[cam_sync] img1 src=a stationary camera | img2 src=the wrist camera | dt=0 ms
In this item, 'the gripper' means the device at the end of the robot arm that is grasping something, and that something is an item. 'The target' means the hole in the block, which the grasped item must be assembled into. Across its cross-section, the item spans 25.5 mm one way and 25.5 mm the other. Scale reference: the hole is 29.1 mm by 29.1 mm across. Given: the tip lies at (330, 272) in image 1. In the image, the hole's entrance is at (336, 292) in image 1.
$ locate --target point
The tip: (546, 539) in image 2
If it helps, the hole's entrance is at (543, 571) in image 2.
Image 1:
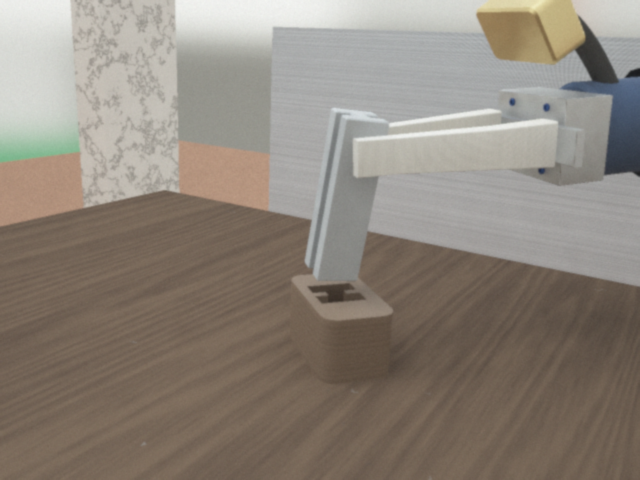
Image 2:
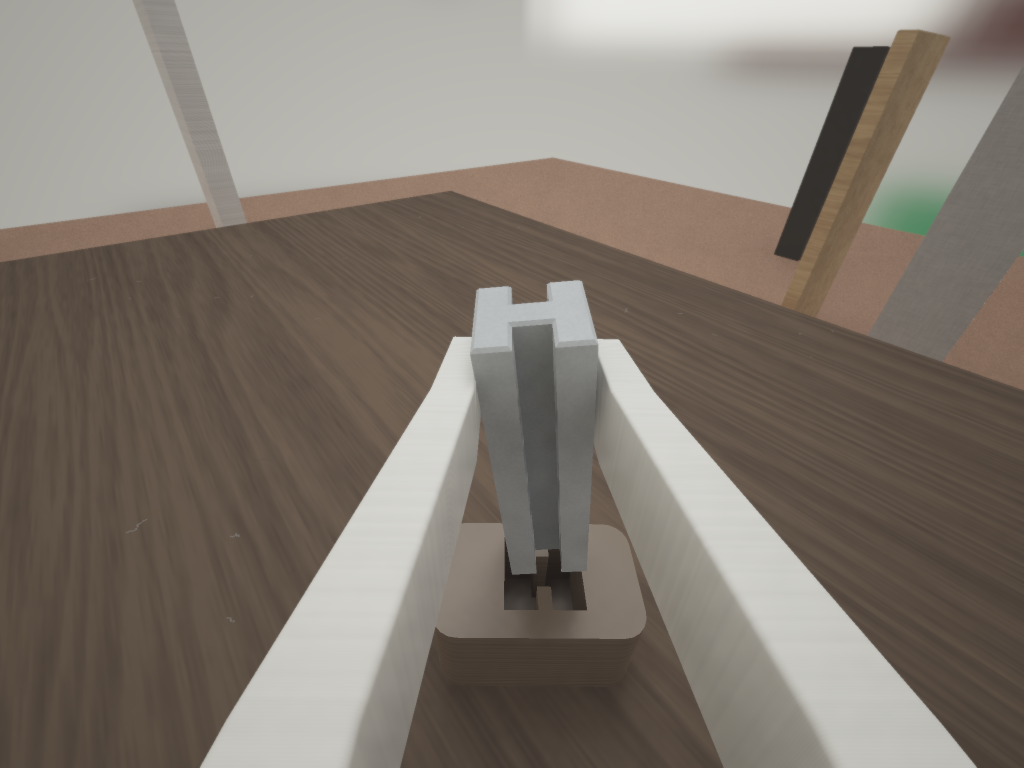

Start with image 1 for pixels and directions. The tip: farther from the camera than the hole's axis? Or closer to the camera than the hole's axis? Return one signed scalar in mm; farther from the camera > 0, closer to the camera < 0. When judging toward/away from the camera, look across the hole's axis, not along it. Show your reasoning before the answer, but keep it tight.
Image 1: tip at (330, 272), hole at (336, 292)
Image 2: tip at (546, 539), hole at (543, 571)
Let g be the gap along the axis, d the offset away from image 1's camera, and s the offset to the right in image 1
s ≈ -4.3 mm
In image 1 it looks 12.2 mm out along the axis: 0.93 g + 0.37 d = 12.2
In image 2 it looks 0.0 mm across the axis (right is positive): 0.98 d - 0.19 s = 0.0
Solving: g = 13.4 mm, d = -0.8 mm
Answer: -0.8
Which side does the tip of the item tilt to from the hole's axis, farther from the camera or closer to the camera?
farther
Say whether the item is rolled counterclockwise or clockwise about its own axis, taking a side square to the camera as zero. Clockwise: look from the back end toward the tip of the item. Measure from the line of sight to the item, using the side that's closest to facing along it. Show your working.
Across its tip, its midline runs from (311, 272) to (348, 272)
Square to the camera, that would run from (311, 268) to (349, 276)
So it's rolled about 24° counterclockwise
Answer: counterclockwise
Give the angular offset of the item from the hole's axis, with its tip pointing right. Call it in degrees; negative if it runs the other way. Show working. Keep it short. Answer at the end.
Tip at (330, 272)
50 mm back along its center line: (344, 195)
If it were straight, that would be at (334, 192)
The difference has a component of 10.7 px right
At about 1.71 px/mm, that's 10.7 / 1.71 = 6.3 mm
Its back end leans asin(6.3 / 50) = 7° that way, so its tip points left
Answer: -7
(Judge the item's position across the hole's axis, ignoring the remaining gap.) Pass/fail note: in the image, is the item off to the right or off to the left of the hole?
Off to the left
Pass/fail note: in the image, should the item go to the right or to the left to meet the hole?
To the right
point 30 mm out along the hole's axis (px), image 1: (338, 246)
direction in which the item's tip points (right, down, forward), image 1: [-0.17, 0.92, 0.36]
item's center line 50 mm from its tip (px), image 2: (540, 451)
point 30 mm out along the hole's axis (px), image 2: (548, 521)
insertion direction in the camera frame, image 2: [-0.02, 0.81, 0.59]
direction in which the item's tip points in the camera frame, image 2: [0.09, 0.75, 0.66]
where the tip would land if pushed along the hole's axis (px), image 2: (544, 560)
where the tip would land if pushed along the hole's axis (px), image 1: (329, 292)
